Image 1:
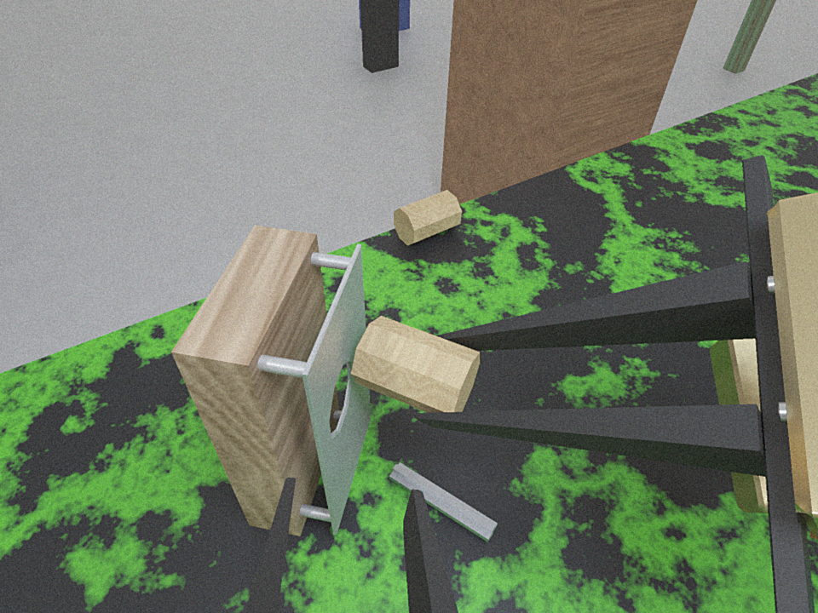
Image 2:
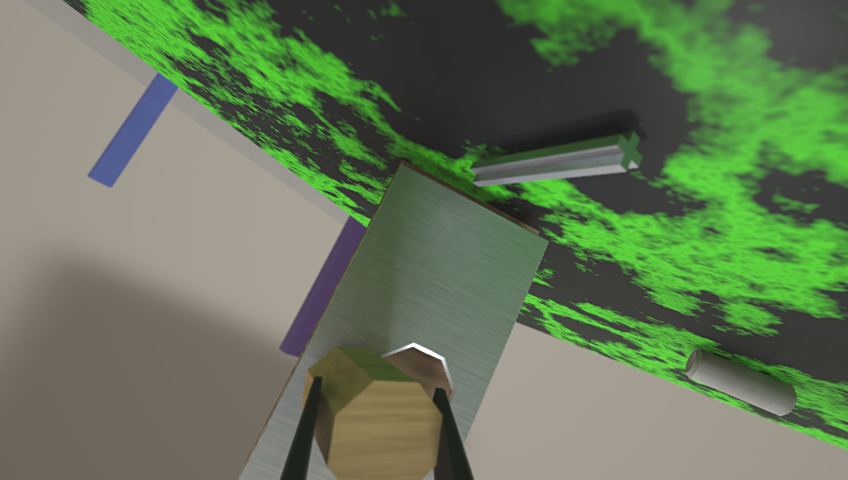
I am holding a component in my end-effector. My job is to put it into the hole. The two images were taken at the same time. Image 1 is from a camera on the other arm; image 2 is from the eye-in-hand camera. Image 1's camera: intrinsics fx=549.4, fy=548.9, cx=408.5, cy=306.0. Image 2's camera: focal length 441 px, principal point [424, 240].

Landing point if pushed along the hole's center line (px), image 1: [354, 347]

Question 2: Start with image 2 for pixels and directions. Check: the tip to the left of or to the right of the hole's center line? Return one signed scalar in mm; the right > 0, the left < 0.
-21.2

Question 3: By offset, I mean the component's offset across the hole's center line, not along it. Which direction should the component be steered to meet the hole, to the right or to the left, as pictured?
It should be steered to the right.
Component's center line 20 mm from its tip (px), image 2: [363, 410]
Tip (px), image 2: [346, 389]

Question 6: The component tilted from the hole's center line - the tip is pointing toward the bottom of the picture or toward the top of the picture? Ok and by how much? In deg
6° up

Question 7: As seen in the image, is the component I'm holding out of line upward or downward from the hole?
upward
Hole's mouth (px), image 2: [410, 390]
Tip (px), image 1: [368, 349]
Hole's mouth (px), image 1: [341, 398]
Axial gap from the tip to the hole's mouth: 5.9 mm
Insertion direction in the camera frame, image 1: [-0.98, -0.15, 0.13]
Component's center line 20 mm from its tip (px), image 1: [414, 367]
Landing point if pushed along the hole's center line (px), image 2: [346, 386]
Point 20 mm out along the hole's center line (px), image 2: [421, 403]
